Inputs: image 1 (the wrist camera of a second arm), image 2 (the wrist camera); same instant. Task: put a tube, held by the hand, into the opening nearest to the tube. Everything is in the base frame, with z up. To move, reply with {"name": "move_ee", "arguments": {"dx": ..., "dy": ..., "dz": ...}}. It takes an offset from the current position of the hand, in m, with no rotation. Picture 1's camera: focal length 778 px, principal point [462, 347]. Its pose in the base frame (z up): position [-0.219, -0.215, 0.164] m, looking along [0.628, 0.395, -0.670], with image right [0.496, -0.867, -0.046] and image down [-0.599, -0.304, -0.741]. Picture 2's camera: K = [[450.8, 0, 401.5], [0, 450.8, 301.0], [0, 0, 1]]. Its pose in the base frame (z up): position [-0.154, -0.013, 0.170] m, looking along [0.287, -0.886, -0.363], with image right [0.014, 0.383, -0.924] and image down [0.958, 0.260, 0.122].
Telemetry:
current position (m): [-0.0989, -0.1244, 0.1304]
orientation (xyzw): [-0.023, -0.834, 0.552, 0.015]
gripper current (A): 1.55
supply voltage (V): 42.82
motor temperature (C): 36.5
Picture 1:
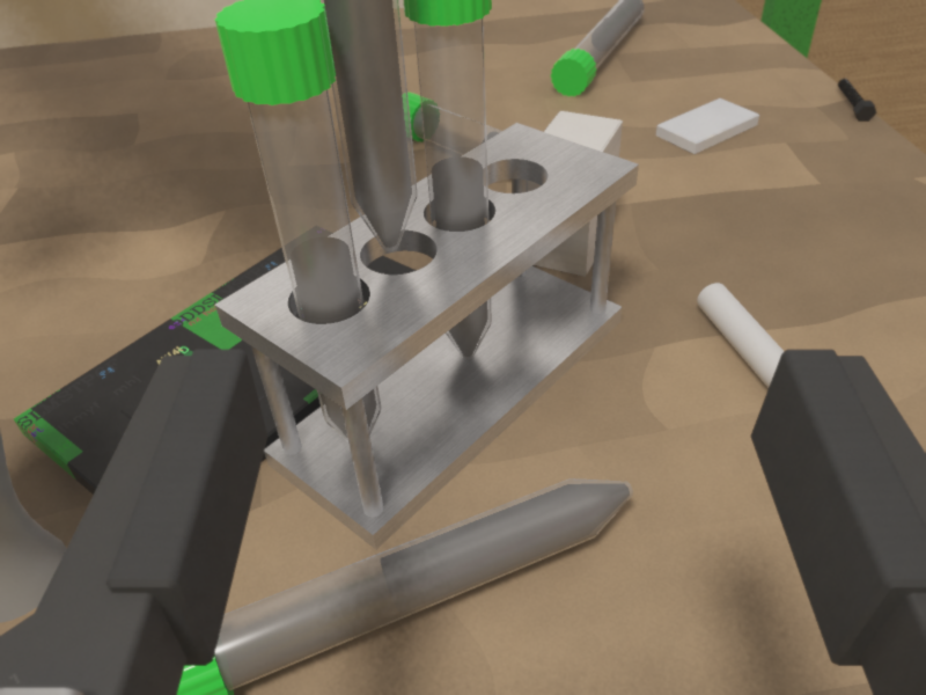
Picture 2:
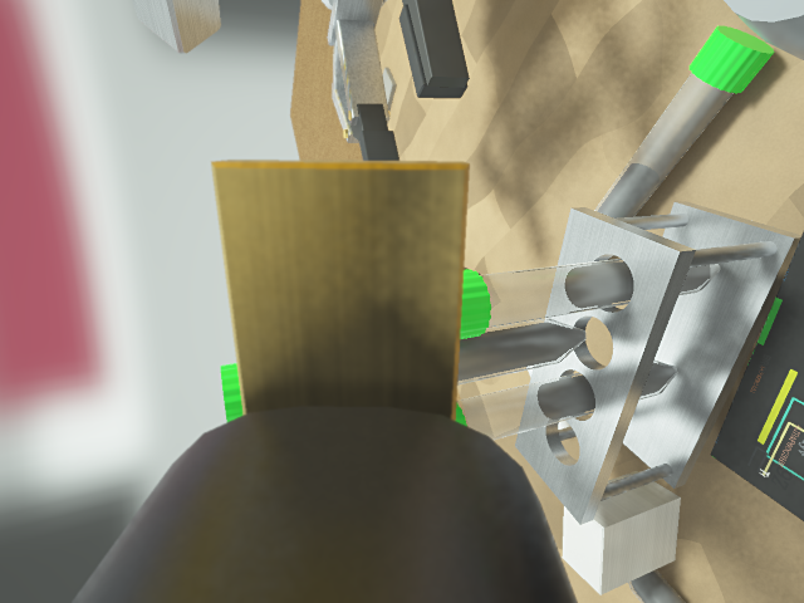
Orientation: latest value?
[-0.023, -0.834, 0.552, 0.015]
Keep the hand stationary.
{"name": "move_ee", "arguments": {"dx": 0.0000, "dy": 0.0000, "dz": 0.0000}}
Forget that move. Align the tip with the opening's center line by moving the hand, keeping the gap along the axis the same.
{"name": "move_ee", "arguments": {"dx": 0.0033, "dy": 0.0004, "dz": 0.0000}}
